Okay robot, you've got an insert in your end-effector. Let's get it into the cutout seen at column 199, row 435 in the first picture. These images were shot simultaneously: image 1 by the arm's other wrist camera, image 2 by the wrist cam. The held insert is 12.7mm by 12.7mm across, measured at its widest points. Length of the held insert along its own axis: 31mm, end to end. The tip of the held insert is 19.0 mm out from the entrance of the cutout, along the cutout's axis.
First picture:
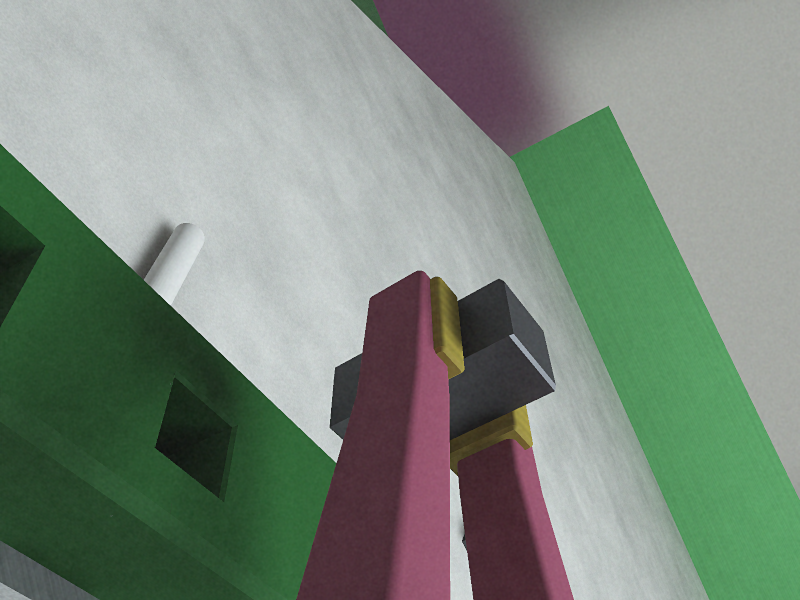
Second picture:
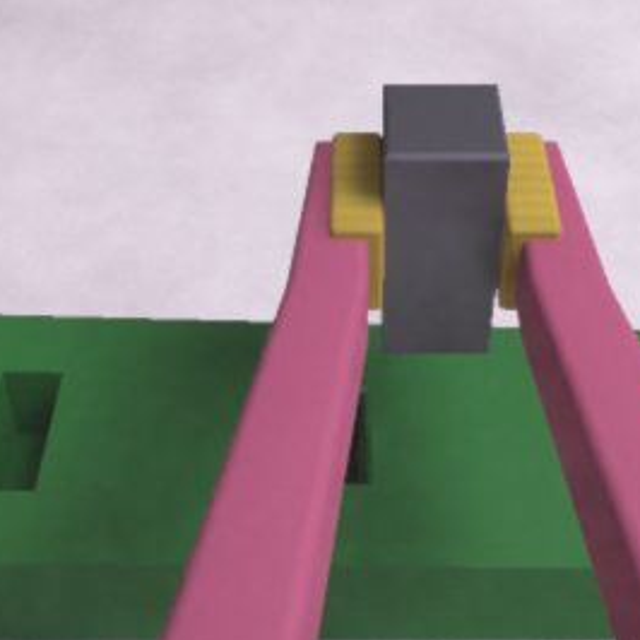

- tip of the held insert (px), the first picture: [355, 420]
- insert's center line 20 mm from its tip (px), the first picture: [462, 366]
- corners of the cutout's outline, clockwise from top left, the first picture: [177, 375], [234, 425], [222, 496], [158, 446]
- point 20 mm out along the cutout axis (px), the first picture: [307, 385]
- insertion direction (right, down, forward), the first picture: [-0.85, 0.41, 0.32]
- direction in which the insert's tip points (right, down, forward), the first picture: [-0.81, 0.46, 0.36]
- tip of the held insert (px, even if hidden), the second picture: [432, 315]
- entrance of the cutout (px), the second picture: [314, 433]
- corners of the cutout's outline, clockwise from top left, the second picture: [263, 388], [365, 390], [368, 481], [258, 479]
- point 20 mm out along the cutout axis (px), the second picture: [321, 333]
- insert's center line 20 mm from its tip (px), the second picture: [439, 196]
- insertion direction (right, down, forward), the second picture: [-0.08, 0.78, 0.62]
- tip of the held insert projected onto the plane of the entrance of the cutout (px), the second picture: [416, 408]
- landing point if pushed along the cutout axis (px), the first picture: [259, 461]
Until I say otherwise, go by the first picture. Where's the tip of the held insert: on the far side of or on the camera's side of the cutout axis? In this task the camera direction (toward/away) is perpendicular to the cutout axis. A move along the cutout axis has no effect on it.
far side
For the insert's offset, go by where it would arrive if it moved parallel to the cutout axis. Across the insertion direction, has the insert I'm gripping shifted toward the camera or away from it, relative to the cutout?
It has shifted away from the camera.
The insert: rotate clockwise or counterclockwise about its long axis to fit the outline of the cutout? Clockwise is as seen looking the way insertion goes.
counterclockwise
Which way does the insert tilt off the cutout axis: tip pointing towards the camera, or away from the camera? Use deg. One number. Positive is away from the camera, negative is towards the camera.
3
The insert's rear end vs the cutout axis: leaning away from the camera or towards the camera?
towards
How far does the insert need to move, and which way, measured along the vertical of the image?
8 mm toward the top
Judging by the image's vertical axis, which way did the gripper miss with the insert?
Down
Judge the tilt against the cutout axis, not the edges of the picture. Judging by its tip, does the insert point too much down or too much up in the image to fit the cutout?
down
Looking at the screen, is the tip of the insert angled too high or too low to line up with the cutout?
Too low
